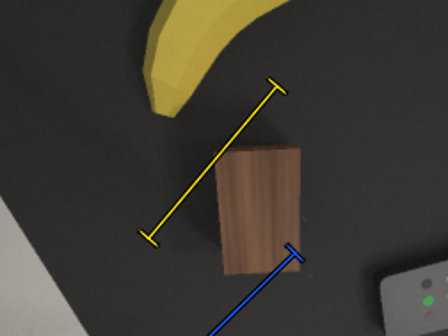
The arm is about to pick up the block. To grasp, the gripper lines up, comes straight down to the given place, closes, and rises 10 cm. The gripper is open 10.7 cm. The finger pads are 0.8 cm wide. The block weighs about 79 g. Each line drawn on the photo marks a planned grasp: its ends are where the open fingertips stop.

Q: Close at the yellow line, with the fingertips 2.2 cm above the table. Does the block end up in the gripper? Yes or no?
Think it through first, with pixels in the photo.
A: Open fingertips: [148, 238] and [277, 86]
Way in: clear.
The fingers overlap it by 2.8 cm from their tips.
They meet a corner or a slope.
That's too steep for friction to hold.
Answer: No
